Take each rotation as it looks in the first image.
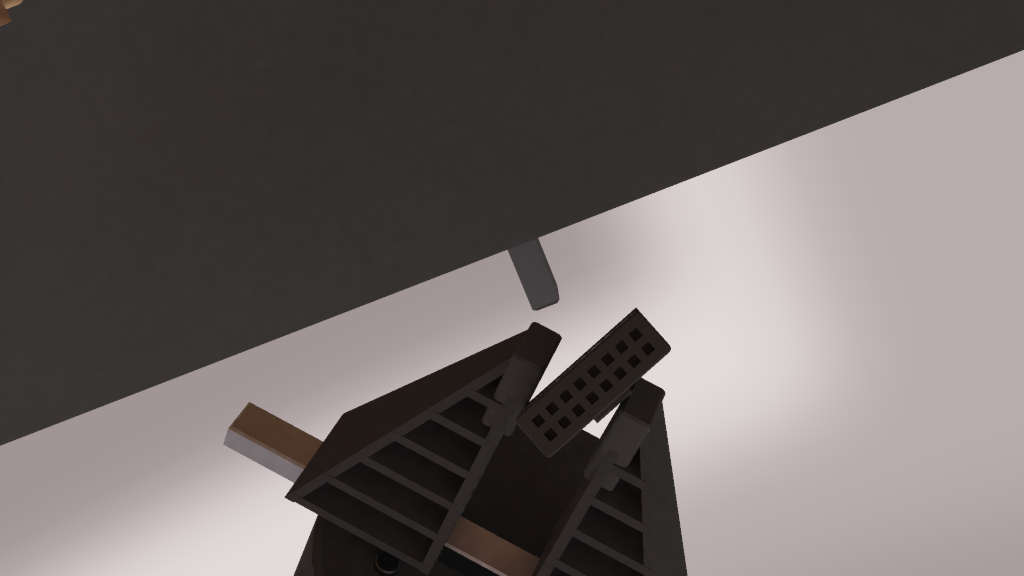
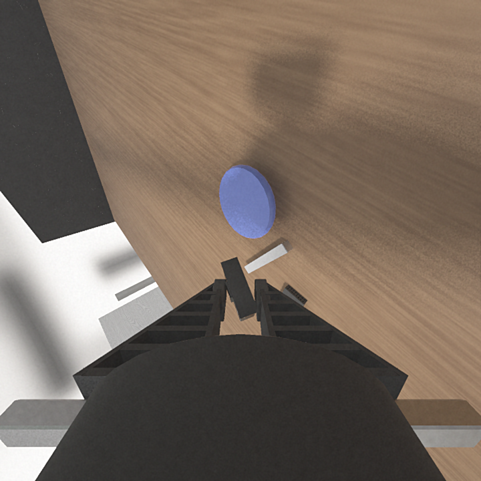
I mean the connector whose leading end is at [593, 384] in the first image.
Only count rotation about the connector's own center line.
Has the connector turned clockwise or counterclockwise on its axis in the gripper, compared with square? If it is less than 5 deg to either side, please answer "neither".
Clockwise
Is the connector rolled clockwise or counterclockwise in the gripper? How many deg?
21 deg clockwise
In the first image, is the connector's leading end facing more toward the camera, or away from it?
Toward
